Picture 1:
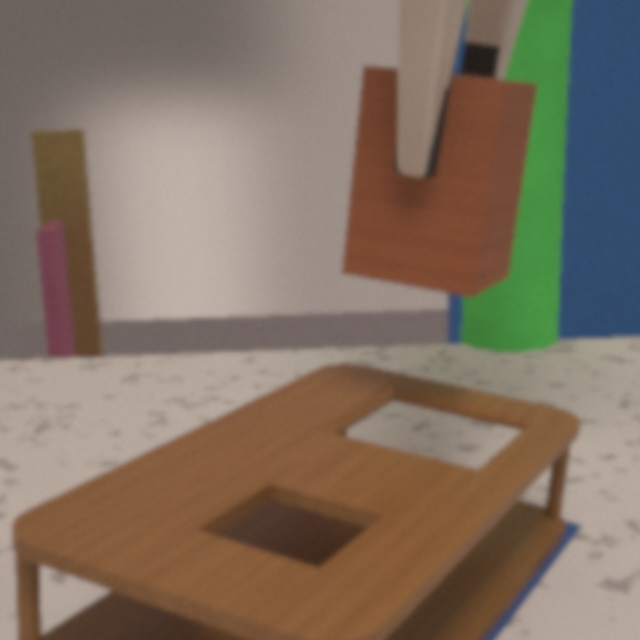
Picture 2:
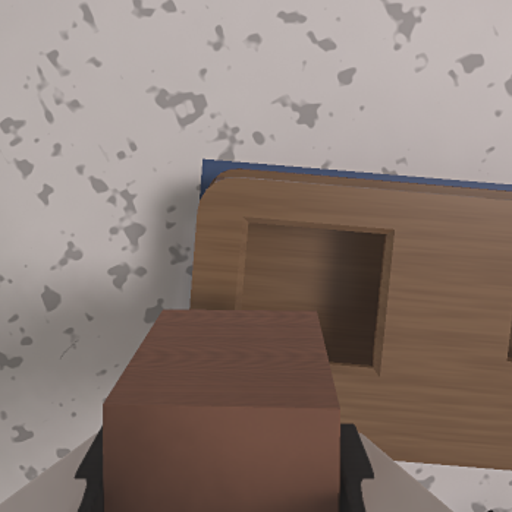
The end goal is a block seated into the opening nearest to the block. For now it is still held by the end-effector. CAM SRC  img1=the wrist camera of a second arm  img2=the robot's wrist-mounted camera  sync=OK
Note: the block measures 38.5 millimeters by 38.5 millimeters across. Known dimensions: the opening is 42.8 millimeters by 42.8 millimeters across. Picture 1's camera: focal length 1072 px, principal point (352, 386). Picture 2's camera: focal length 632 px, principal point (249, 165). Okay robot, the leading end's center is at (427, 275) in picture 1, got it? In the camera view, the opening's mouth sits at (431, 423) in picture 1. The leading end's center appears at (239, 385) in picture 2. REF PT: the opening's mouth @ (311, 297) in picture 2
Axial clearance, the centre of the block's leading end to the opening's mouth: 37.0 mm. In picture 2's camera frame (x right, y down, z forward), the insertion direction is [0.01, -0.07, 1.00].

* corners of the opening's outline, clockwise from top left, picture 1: (328, 428), (394, 389), (528, 419), (475, 465)
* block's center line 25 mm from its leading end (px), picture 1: (438, 189)
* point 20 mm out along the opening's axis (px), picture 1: (438, 355)
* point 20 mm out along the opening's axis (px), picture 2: (318, 318)
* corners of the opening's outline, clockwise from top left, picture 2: (248, 223), (387, 235), (374, 370), (236, 359)
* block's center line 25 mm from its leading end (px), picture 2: (233, 431)
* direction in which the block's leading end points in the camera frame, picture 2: [0.04, -0.05, 1.00]
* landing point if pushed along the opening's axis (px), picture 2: (242, 335)
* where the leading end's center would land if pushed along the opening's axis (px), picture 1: (416, 395)
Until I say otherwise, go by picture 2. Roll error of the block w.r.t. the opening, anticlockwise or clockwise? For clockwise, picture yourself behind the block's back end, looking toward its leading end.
anticlockwise
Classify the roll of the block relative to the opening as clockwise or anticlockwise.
anticlockwise
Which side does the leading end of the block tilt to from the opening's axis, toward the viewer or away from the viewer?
away
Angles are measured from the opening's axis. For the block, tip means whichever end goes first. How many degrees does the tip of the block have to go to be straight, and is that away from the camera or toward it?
2°, toward the camera
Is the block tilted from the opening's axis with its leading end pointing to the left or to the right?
right
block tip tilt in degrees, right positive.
2
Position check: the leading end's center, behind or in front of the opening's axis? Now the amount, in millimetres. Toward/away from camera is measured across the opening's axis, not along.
9 mm behind
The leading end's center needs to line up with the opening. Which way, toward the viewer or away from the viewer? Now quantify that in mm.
9 mm toward
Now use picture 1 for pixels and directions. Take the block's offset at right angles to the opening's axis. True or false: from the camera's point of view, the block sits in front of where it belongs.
False
